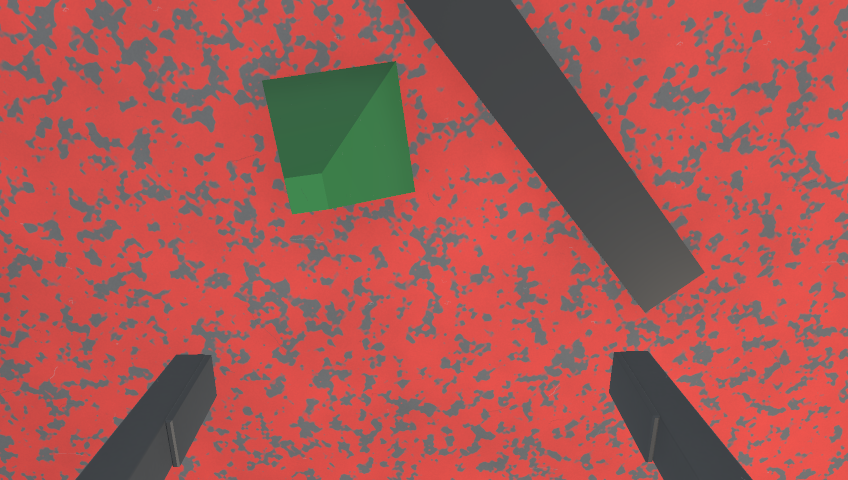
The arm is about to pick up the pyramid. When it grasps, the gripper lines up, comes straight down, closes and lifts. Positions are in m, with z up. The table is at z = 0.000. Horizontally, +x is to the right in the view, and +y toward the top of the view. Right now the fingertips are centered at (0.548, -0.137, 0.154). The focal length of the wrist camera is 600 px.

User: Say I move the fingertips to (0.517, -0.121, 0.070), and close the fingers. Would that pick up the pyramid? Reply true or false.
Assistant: true
